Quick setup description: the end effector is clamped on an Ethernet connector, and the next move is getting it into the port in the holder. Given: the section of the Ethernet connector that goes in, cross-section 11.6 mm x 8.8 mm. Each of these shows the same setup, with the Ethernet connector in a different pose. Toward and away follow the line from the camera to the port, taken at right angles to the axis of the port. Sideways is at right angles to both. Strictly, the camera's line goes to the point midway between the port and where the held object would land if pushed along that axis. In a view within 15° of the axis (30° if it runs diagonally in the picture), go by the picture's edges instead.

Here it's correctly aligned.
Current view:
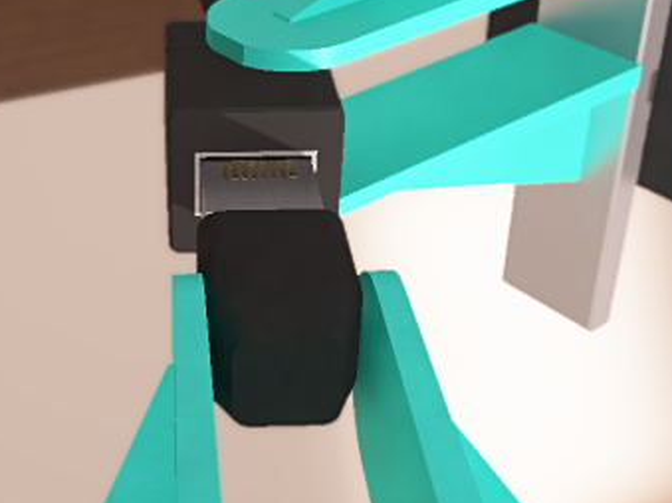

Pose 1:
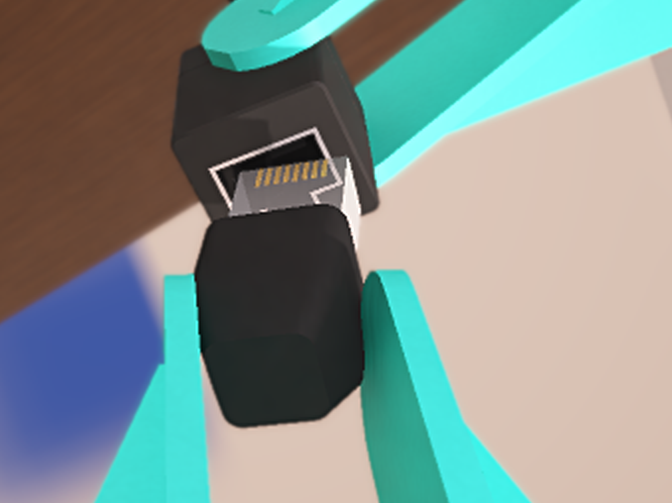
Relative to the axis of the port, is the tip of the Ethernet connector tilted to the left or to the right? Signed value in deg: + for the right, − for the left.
7
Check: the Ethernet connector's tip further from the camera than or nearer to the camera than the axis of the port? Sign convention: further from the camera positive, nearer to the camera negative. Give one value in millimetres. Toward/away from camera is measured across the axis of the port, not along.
-1.7
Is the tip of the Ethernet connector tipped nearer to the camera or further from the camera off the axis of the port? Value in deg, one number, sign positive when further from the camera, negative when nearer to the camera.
1
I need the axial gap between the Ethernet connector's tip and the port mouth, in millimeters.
5.9

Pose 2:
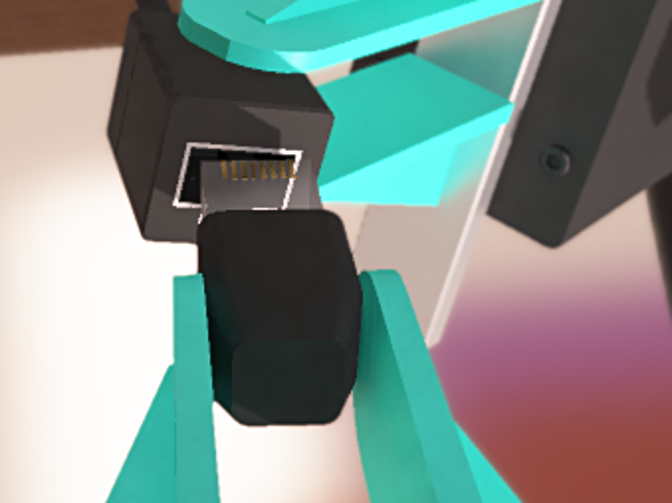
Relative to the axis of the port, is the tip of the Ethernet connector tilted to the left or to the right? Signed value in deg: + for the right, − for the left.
9
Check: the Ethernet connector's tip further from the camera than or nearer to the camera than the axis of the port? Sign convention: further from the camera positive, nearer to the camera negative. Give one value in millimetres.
0.9
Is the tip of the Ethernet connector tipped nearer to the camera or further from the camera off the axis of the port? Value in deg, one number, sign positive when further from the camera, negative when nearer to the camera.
5
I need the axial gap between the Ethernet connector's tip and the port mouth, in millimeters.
1.6

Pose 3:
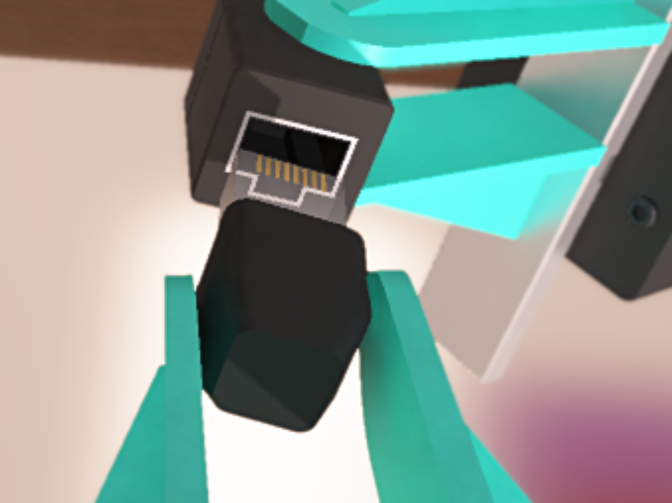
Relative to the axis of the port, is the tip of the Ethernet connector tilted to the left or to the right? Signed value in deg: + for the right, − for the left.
6
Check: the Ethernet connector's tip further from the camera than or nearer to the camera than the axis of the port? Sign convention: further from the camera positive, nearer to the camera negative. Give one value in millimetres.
0.3
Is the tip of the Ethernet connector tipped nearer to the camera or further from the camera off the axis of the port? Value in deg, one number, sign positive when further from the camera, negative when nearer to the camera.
2
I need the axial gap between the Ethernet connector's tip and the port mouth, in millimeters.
6.0

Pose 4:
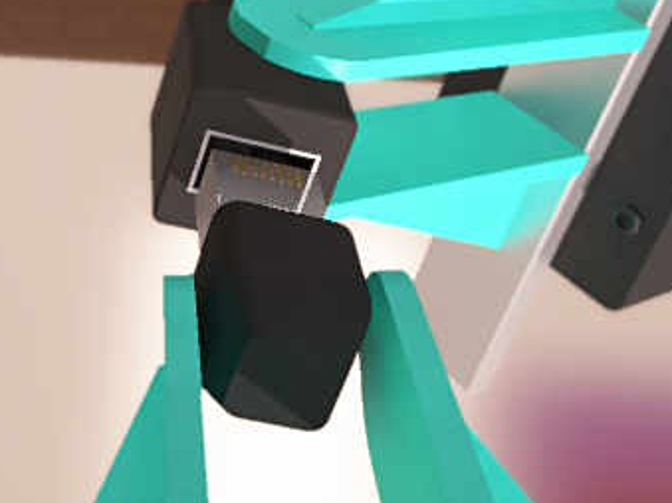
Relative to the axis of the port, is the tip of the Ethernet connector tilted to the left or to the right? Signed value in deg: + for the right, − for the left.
0
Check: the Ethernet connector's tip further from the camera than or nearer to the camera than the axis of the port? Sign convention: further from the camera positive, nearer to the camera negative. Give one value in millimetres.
0.0
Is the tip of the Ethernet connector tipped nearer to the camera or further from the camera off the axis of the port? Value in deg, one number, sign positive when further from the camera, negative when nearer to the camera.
0
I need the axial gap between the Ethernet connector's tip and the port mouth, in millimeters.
2.5
